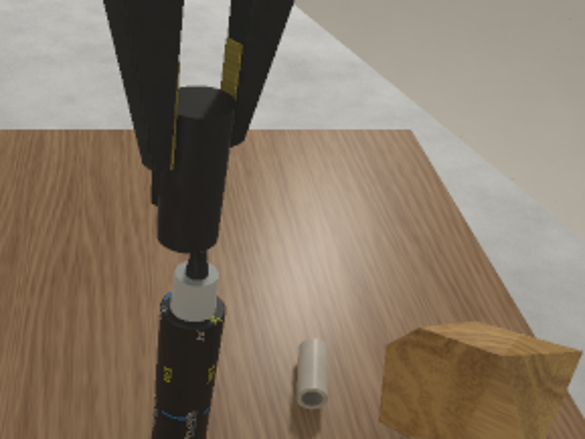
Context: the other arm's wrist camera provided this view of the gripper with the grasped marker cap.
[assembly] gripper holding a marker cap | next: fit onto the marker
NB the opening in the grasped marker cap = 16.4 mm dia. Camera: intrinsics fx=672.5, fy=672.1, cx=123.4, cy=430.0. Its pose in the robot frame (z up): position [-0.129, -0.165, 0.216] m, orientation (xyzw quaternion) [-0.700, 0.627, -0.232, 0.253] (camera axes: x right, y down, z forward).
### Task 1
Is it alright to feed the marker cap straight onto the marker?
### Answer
Not yet. Move the marker cap 4.1 mm right and 3.8 mm to the far side. Then guide it straight on.

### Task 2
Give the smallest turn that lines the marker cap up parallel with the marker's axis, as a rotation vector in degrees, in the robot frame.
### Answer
[0, 0, 0]

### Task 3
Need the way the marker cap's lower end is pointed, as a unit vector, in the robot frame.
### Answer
[0.00, 0.00, -1.00]

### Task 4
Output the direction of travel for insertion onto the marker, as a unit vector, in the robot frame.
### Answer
[0.00, 0.00, -1.00]

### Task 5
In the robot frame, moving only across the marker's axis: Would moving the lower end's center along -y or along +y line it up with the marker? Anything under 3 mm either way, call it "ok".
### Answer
-y

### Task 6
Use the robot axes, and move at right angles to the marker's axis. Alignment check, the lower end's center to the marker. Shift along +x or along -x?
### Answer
+x

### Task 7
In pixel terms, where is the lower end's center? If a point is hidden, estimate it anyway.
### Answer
(187, 236)

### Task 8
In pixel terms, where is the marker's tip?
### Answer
(199, 248)

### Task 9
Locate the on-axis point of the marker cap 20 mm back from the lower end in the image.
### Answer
(192, 173)

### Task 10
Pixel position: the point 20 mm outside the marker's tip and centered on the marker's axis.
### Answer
(205, 189)

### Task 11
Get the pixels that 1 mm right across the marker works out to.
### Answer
3.2

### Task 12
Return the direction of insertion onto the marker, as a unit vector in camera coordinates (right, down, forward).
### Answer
[-0.01, 0.64, 0.77]

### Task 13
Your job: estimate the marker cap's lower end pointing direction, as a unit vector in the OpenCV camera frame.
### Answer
[-0.01, 0.64, 0.77]

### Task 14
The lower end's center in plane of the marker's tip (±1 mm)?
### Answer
No

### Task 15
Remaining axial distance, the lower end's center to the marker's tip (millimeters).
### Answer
6.7 mm

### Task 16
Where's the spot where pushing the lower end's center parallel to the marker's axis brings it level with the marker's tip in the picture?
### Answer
(185, 254)

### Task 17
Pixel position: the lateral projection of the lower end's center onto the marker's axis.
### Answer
(201, 229)
